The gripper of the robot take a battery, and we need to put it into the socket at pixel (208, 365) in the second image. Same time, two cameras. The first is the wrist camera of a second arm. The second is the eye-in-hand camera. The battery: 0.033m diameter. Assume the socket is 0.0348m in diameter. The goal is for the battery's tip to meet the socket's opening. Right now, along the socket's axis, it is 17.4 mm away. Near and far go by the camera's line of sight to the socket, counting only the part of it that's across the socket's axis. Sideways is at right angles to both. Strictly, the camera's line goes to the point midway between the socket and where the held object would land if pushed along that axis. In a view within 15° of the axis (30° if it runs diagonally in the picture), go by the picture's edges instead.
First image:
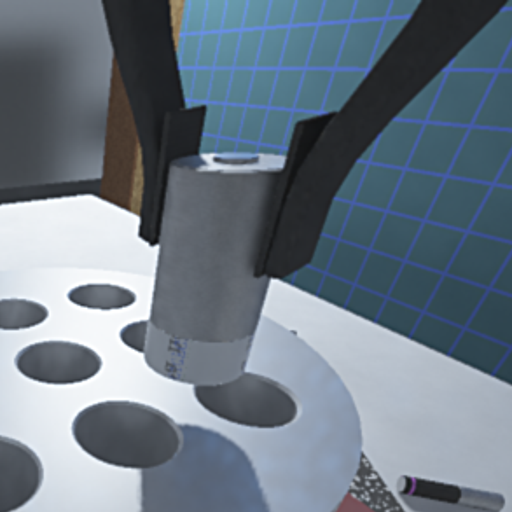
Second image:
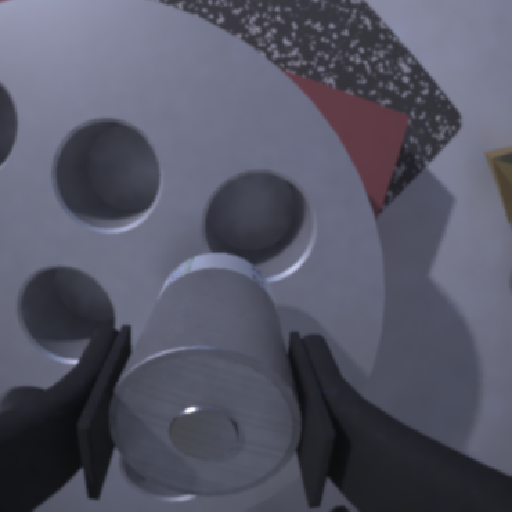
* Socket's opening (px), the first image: [126, 431]
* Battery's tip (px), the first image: [192, 361]
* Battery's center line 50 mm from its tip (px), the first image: [225, 204]
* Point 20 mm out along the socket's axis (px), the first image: [134, 381]
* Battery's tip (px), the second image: [217, 307]
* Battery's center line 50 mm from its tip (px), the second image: [207, 398]
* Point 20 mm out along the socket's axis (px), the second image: [207, 395]
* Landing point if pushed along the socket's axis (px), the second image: [217, 288]
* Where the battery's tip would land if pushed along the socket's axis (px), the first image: [182, 402]
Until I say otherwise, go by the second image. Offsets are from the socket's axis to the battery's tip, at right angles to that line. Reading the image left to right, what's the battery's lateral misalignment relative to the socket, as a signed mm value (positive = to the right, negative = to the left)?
+2 mm
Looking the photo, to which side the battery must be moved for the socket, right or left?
Left
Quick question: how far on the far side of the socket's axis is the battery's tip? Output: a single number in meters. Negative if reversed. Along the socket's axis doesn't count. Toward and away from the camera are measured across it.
-0.029
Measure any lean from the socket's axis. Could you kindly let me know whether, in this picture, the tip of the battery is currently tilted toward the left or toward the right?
The tip is tilted toward the right.
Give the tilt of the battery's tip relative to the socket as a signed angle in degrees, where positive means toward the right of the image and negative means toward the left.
+2°
